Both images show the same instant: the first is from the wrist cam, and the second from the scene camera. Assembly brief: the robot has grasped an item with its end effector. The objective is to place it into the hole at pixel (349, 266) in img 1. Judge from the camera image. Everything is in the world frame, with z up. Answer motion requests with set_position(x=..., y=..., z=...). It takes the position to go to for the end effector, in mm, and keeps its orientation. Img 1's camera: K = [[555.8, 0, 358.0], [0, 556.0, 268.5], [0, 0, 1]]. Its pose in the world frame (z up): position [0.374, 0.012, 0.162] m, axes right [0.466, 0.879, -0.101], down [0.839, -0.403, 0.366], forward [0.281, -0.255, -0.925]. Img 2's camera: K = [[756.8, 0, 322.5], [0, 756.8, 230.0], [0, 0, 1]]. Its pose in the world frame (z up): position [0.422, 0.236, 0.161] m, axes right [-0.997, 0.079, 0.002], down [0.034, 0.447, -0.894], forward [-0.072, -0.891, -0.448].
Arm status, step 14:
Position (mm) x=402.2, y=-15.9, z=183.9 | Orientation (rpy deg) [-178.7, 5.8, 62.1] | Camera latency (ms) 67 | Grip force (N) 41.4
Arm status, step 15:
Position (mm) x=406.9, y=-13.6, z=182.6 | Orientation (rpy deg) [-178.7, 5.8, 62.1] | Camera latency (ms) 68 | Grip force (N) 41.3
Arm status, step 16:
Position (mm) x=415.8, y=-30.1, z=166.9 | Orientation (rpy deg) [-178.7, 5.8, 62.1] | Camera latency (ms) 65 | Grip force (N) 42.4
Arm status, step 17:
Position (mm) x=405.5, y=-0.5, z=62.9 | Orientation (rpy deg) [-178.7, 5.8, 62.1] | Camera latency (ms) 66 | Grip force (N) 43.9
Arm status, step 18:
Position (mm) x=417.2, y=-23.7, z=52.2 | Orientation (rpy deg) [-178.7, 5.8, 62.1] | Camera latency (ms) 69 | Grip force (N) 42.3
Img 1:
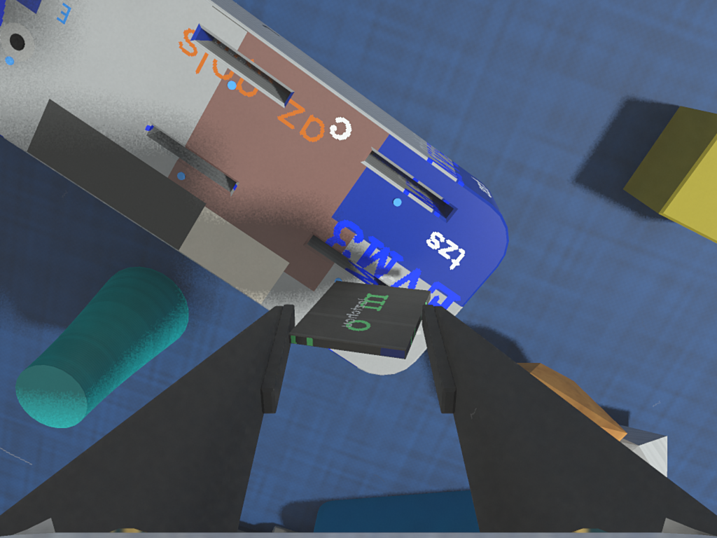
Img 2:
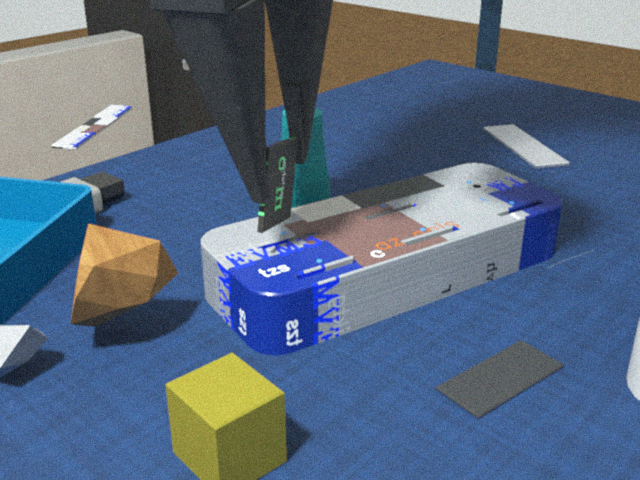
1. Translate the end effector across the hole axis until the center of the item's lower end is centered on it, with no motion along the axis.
set_position(x=411.2, y=-31.4, z=52.2)

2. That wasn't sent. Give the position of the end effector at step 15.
x=406.9, y=-13.6, z=182.6

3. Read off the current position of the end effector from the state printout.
x=417.2, y=-23.7, z=52.2

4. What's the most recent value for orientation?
[-178.7, 5.8, 62.1]

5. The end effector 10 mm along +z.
set_position(x=417.2, y=-23.7, z=62.2)
